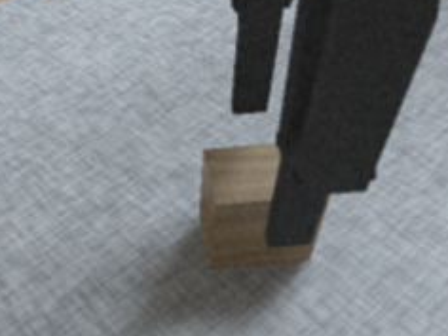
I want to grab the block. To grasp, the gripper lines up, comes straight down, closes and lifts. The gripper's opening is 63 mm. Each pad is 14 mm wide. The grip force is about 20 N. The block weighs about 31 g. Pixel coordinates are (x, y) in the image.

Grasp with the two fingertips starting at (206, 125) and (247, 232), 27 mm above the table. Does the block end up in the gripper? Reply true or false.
true
